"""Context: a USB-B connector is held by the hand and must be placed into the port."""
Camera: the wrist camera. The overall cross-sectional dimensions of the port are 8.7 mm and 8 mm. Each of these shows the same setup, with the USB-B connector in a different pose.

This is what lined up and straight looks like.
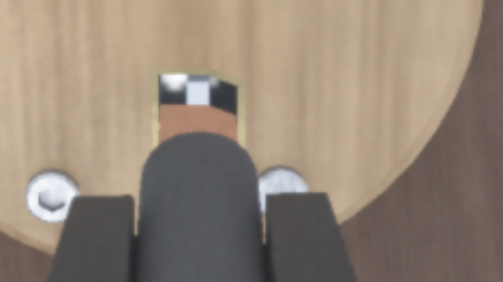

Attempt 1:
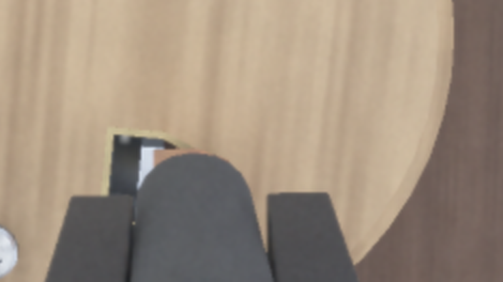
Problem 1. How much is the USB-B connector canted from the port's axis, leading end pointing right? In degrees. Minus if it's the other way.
0
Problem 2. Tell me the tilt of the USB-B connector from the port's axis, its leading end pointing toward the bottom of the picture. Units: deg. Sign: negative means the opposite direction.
0
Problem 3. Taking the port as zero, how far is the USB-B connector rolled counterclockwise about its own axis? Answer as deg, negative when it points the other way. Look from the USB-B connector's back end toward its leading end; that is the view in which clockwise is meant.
7
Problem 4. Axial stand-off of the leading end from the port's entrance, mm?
Hard to tell from nearly end-on: about 0 to 4 mm. A side view would help.

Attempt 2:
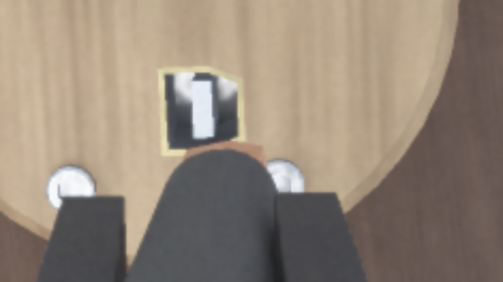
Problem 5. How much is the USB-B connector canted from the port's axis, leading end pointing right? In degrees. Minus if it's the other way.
1
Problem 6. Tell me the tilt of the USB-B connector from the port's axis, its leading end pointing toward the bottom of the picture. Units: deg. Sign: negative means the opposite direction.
0
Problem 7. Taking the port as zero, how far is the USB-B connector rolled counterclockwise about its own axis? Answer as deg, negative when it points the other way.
11
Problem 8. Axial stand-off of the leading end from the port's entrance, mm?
Hard to tell from nearly end-on: about 7 to 26 mm. A side view would help.

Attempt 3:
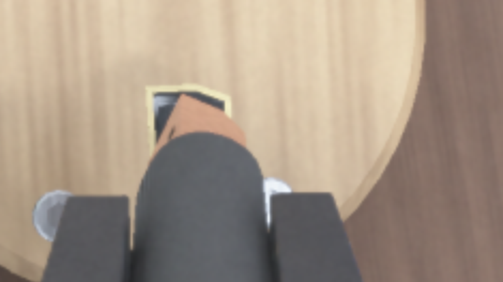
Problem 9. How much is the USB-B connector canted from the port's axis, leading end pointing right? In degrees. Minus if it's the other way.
11
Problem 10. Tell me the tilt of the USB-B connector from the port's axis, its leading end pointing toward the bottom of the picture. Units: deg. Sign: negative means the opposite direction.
-23
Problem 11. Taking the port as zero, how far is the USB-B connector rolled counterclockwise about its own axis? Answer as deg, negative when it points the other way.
-25
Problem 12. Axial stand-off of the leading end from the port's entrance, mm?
Hard to tell from nearly end-on: about 5 to 23 mm. A side view would help.

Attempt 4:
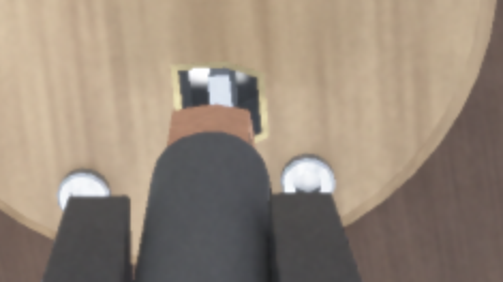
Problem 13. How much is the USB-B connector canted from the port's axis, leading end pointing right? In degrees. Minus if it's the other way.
-1
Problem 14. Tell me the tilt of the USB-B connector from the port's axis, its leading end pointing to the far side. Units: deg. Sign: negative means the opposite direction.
0
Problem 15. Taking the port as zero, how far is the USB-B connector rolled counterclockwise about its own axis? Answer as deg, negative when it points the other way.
5
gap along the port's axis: 9.7 mm

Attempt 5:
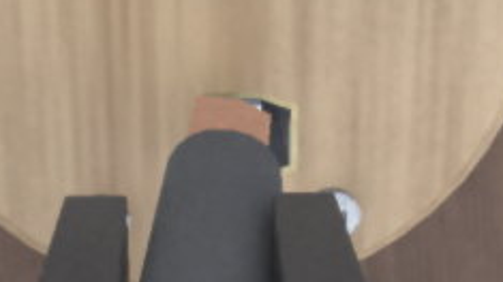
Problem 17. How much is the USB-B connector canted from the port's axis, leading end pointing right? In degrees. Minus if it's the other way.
7
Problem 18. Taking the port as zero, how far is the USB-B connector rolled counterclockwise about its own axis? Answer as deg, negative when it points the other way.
-6
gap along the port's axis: 5.1 mm

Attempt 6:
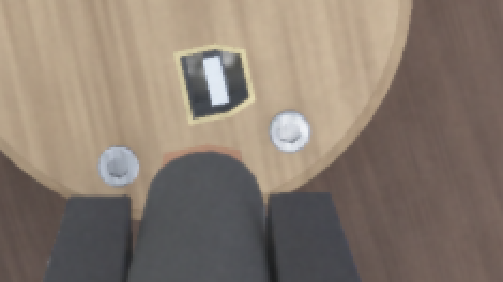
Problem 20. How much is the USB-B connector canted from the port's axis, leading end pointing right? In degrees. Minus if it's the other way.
0
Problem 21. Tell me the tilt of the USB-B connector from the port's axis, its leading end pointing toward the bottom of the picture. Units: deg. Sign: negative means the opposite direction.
0
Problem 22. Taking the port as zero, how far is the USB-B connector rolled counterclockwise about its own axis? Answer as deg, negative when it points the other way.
0
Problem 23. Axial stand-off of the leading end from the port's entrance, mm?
Hard to tell from nearly end-on: about 40 to 62 mm. A side view would help.

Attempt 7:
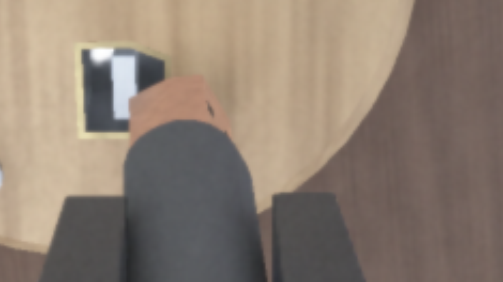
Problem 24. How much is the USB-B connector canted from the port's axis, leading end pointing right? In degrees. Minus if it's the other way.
-3
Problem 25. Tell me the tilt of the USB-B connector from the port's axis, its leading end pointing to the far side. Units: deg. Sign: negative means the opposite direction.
-7
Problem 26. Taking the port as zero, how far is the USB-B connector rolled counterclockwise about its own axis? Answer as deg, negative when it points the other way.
28
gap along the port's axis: 3.2 mm
